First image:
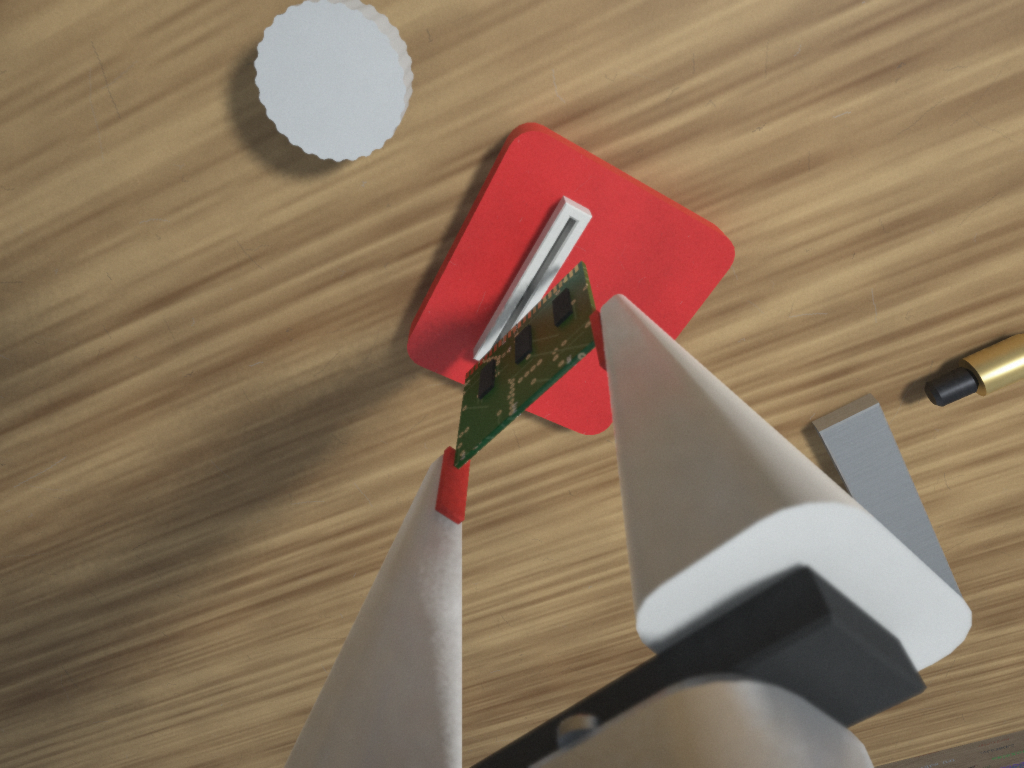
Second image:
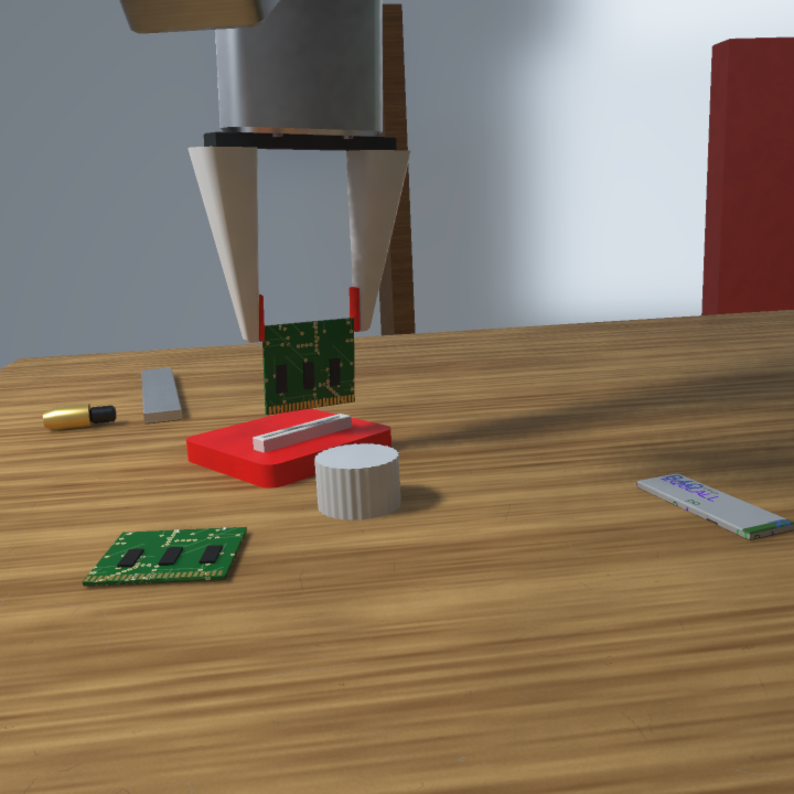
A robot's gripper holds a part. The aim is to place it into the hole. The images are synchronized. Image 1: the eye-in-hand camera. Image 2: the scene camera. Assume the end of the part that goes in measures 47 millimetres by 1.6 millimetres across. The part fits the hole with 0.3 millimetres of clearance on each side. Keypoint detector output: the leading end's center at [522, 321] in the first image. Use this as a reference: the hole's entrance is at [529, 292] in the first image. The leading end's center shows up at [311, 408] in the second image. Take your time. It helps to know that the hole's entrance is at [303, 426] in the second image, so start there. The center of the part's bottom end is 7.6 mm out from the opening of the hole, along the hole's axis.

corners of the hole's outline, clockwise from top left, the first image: [569, 217], [576, 221], [493, 358], [487, 355]
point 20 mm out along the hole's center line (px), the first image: [534, 325]
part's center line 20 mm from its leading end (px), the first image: [523, 357]
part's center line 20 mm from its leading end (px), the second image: [310, 367]
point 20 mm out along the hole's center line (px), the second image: [300, 385]
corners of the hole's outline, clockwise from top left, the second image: [262, 436], [339, 415], [342, 416], [264, 437]
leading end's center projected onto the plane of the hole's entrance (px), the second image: [312, 423]
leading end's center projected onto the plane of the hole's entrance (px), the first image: [521, 309]

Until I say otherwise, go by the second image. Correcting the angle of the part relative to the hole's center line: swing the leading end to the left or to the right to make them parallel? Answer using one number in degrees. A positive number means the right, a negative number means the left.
2.6

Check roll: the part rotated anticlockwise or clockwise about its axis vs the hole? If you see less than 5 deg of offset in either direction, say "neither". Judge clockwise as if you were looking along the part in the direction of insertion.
clockwise

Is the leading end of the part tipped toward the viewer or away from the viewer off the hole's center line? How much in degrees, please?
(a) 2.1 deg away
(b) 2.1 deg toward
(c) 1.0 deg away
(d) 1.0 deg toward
a

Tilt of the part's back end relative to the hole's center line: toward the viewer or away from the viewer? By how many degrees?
2.1 deg toward

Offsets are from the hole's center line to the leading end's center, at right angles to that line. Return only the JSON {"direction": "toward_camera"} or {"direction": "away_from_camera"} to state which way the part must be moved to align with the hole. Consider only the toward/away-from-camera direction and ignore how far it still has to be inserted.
{"direction": "toward_camera"}

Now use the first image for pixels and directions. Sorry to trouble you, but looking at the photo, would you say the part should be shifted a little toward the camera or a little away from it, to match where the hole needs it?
toward

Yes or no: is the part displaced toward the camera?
No
